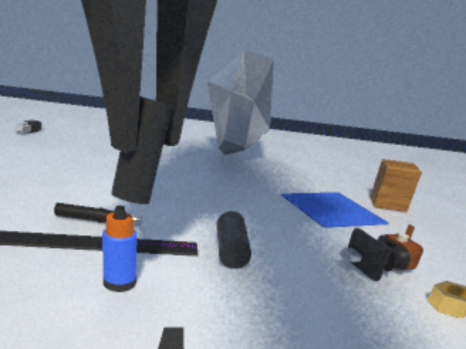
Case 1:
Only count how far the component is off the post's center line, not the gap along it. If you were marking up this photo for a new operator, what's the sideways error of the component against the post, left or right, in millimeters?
Right, 4.8 mm
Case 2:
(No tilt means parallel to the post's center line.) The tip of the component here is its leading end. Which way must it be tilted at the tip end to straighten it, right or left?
right
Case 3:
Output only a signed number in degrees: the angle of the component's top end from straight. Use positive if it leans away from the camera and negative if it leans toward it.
10
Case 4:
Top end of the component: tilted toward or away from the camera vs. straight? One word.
away
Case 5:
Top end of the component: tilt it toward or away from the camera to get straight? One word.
toward
